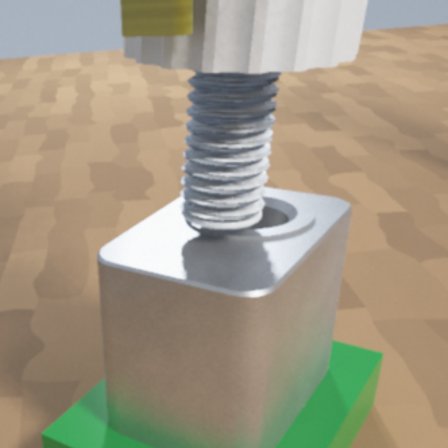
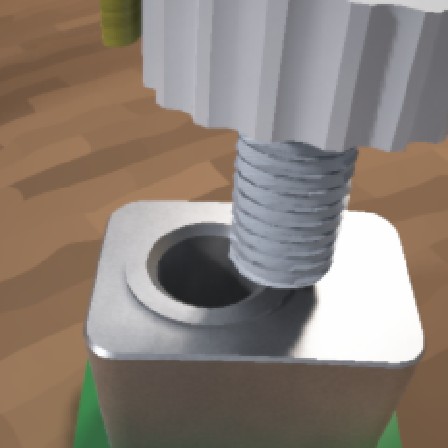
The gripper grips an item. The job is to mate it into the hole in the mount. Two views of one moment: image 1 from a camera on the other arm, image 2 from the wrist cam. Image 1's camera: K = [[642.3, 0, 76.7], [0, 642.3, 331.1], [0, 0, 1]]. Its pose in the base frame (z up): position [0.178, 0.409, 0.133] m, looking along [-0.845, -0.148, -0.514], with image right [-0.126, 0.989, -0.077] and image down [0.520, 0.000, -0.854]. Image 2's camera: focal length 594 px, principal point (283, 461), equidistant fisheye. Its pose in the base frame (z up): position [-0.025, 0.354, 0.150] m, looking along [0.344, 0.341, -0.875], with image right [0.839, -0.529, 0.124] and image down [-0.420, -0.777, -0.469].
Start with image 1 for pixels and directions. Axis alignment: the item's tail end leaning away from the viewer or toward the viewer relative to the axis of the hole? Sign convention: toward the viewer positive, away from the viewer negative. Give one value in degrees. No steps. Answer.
0
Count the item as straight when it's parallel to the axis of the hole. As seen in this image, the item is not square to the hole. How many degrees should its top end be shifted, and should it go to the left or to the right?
3 degrees, to the left
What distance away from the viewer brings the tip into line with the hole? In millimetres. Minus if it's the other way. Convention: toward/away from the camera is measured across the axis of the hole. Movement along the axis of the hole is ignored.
11
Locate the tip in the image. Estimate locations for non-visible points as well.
(220, 214)
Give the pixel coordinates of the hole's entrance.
(247, 211)
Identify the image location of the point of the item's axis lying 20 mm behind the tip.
(228, 131)
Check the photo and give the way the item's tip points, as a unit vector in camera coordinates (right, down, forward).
[0.03, 0.85, 0.53]
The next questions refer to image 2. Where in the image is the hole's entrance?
(210, 261)
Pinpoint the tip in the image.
(281, 256)
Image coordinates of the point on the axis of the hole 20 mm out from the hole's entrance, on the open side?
(214, 176)
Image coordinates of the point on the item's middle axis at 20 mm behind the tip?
(294, 166)
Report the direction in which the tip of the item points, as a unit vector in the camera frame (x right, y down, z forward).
[-0.11, 0.51, 0.85]
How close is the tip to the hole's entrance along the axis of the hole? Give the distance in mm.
3 mm
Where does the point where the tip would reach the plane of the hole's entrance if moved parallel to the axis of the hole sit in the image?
(279, 269)
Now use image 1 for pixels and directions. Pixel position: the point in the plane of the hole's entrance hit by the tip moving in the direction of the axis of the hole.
(219, 228)
